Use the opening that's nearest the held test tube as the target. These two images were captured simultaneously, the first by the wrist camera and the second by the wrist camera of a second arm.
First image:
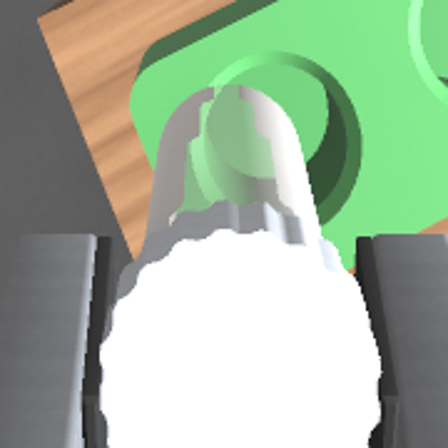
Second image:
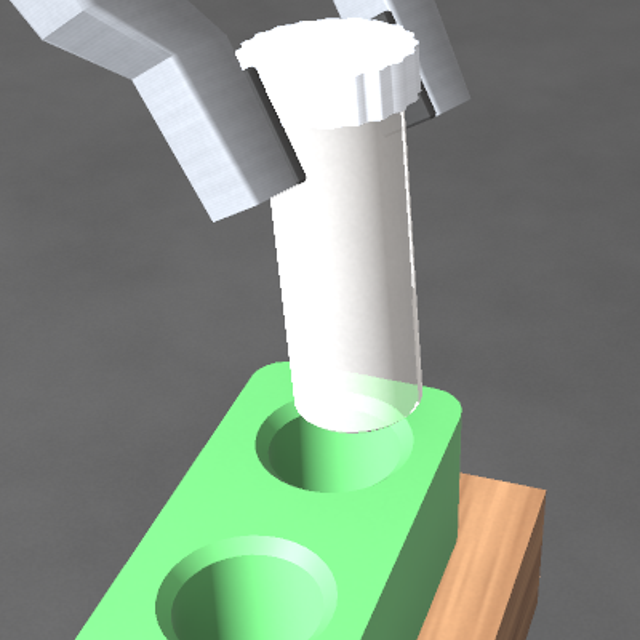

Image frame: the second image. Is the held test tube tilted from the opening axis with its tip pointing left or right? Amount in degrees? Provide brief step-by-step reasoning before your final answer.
Tip at (359, 400)
50 mm back along its center line: (333, 115)
If it were straight, that would be at (353, 125)
The difference has a component of 20.3 px left
At about 6.9 px/mm, that's 20.3 / 6.9 = 2.9 mm
Its tail end leans asin(2.9 / 50) = 3° that way, so its tip points right
Answer: 3 degrees right

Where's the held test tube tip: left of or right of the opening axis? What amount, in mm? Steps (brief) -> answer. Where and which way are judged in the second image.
Tip at (359, 400), opening at (334, 440)
Gap along the axis ≈ 3.4 mm
Pushed straight in, it lands at (359, 416)
Its miss has a component of 25.5 px right
Scale that way ≈ 6.13 px/mm
Offset = 25.5 / 6.13 = 4.2 mm
Answer: 4.2 mm right

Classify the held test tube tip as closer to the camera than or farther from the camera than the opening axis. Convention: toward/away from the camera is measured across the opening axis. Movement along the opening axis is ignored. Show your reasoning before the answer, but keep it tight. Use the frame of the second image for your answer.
The second image: tip at (359, 400), opening at (334, 440)
The first image: tip at (229, 158), opening at (276, 143)
Let g be the gap along the axis, d the offset away from the second image's camera, and s the offset to the right in the second image
s ≈ 4.2 mm
In the second image it looks 6.3 mm out along the axis: 0.77 g + 0.63 d - 0.01 s = 6.3
In the first image it looks -7.2 mm across the axis (right is positive): -0.89 d - 0.46 s = -7.2
Solving: g = 3.4 mm, d = 5.9 mm
Answer: farther

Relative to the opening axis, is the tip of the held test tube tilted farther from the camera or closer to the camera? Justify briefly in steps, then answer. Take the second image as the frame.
Tip at (359, 400)
50 mm back along its center line: (333, 115)
If it were straight, that would be at (353, 125)
The difference has a component of 12.2 px farther from the camera
At about 3.1 px/mm, that's 12.2 / 3.1 = 3.9 mm
Its tail end leans asin(3.9 / 50) = 4° that way, so its tip points closer to the camera
Answer: closer
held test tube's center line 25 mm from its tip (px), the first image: (232, 227)
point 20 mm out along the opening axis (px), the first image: (286, 177)
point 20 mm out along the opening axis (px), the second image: (331, 339)
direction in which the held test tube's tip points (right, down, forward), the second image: [0.05, 0.86, 0.50]
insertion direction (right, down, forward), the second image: [-0.01, 0.83, 0.56]
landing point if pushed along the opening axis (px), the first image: (228, 153)

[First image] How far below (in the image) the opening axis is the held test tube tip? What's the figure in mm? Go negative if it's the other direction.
+1.3
